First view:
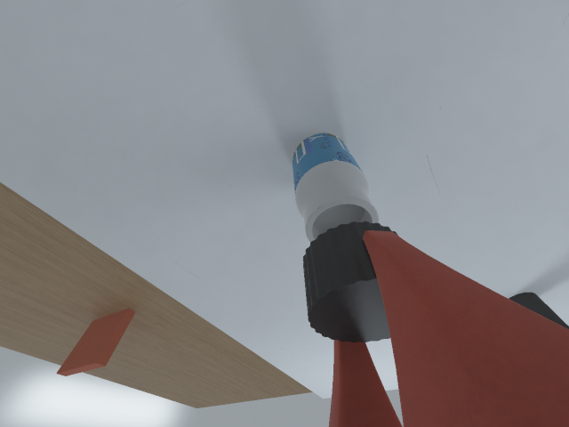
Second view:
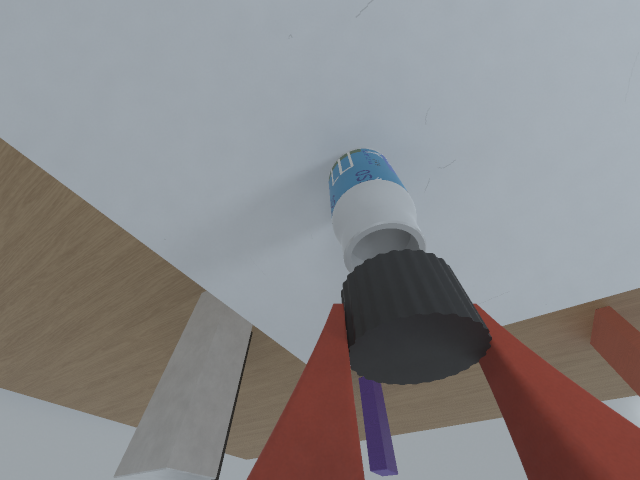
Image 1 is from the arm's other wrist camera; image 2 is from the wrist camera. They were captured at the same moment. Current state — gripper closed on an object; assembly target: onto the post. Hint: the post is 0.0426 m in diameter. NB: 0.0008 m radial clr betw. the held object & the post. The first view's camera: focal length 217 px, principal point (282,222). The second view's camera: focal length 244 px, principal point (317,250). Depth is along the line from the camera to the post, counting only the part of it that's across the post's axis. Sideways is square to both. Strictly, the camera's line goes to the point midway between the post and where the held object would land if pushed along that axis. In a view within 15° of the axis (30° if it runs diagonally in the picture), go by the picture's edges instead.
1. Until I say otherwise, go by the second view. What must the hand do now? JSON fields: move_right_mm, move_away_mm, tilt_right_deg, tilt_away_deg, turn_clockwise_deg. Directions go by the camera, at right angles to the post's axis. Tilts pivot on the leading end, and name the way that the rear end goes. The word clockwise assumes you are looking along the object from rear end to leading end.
{"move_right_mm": 0.3, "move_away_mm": -0.1, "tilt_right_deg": 0, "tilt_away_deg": 0, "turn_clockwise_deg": 0}
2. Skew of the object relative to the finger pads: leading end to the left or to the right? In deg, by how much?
0 deg
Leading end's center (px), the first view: (351,259)
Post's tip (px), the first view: (341,228)
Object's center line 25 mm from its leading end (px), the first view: (366,305)
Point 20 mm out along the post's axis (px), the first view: (350,253)
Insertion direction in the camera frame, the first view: [0.00, -0.63, 0.78]
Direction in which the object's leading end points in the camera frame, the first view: [0.00, -0.63, 0.78]
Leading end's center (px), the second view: (395,291)
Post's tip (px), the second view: (384,256)
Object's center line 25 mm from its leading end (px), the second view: (412,343)
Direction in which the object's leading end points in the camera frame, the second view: [0.00, -0.63, 0.78]
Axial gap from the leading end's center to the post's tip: 23.8 mm
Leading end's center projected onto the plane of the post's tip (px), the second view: (384,256)
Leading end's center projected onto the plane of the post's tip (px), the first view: (341,228)
